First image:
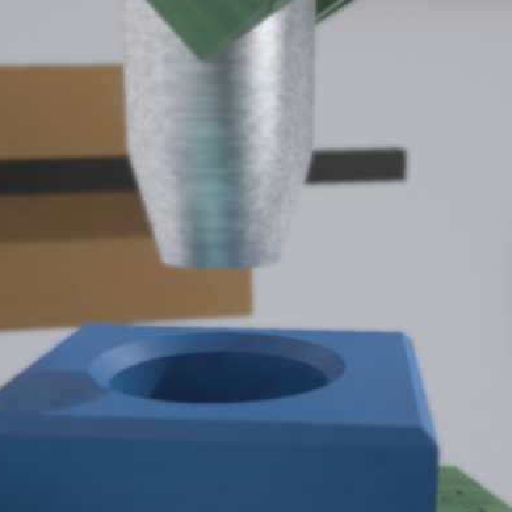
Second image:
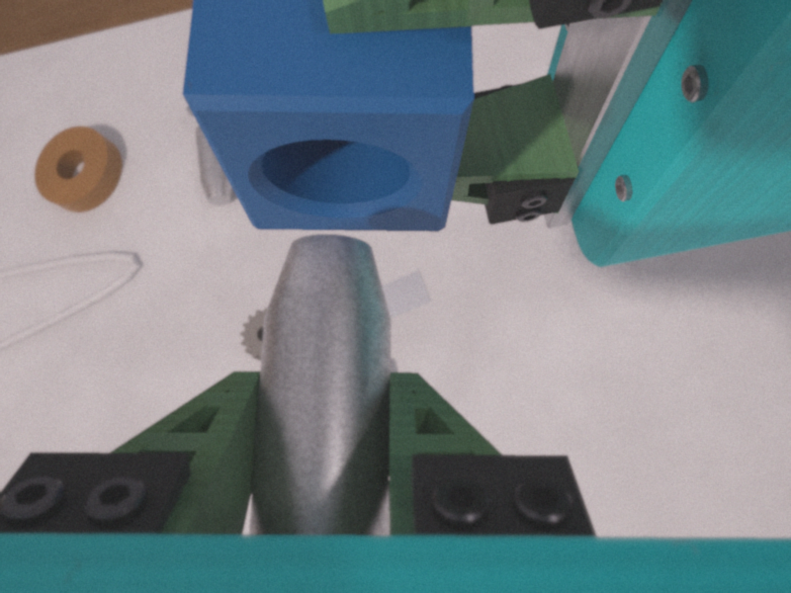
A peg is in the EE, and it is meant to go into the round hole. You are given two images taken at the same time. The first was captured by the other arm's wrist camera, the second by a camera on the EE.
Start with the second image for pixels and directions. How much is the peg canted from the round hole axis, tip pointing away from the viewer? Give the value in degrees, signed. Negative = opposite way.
0
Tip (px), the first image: (222, 258)
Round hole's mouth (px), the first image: (219, 362)
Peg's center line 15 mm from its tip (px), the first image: (220, 117)
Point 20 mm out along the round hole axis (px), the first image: (216, 183)
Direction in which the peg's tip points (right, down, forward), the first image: [-0.01, 0.97, 0.25]
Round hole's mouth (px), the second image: (335, 183)
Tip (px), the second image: (331, 249)
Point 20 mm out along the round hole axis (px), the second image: (331, 299)
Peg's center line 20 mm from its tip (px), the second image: (326, 372)
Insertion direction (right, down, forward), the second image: [0.01, -0.96, 0.28]
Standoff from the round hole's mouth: 12 mm
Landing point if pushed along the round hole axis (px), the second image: (334, 182)
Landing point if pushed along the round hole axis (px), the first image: (223, 362)
